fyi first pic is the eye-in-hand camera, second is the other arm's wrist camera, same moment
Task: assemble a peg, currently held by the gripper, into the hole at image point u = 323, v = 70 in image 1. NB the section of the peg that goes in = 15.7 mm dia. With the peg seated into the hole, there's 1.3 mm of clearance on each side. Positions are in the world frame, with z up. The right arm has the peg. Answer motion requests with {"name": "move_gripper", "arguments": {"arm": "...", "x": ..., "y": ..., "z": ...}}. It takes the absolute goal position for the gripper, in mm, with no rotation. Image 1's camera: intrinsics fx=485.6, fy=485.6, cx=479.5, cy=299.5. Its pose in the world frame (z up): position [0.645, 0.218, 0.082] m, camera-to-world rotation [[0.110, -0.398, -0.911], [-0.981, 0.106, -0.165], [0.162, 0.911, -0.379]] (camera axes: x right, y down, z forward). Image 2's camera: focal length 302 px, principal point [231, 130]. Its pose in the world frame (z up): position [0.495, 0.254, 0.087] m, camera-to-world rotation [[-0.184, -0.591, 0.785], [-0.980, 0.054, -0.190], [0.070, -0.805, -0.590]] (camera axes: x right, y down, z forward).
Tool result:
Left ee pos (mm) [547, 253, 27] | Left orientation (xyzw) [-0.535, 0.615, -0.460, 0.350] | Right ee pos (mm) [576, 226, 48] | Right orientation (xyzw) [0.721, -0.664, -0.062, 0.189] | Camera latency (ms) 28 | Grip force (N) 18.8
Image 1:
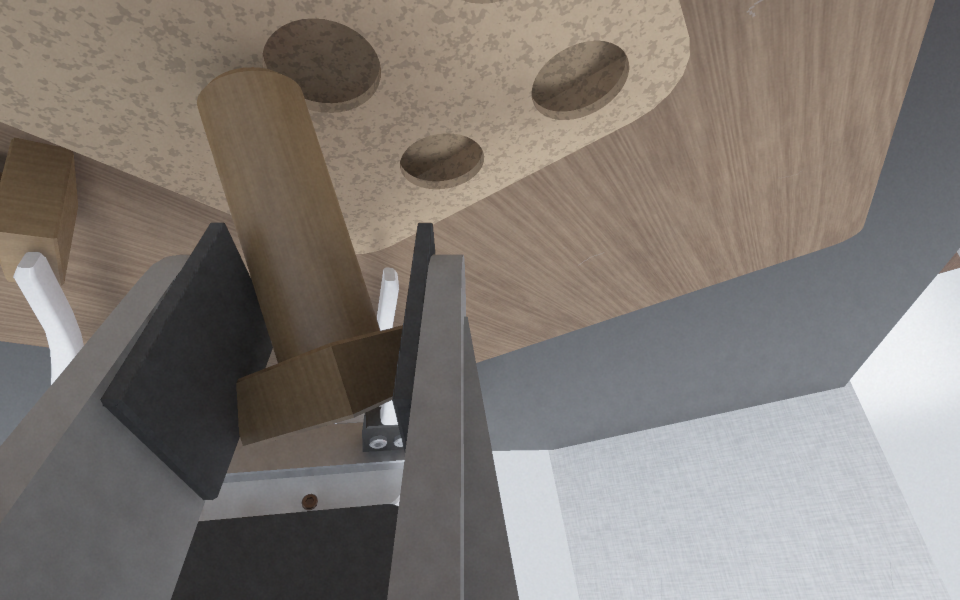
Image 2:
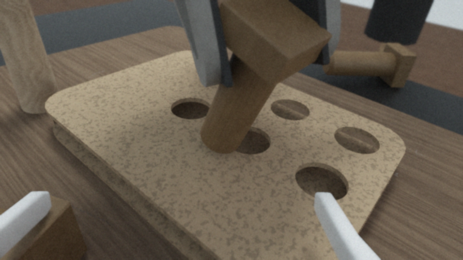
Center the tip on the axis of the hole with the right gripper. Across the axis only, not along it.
{"name": "move_gripper", "arguments": {"arm": "right", "x": 578, "y": 214, "z": 48}}
